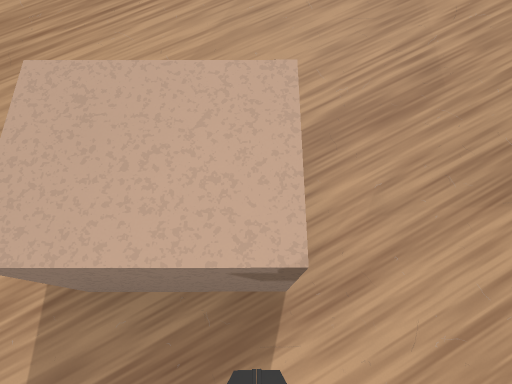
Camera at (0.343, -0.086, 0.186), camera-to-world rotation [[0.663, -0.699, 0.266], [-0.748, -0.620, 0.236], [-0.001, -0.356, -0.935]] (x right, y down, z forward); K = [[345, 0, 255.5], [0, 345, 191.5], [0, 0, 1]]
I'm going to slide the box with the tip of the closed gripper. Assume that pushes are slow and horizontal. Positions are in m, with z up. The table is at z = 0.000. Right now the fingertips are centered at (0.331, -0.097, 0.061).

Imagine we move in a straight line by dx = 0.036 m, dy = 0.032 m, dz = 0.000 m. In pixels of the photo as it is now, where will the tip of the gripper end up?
(256, 229)

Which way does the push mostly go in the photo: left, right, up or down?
up

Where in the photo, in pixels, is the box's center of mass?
(176, 194)

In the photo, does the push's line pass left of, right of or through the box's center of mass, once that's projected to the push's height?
Right of it

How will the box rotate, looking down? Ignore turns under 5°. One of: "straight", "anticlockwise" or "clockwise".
anticlockwise
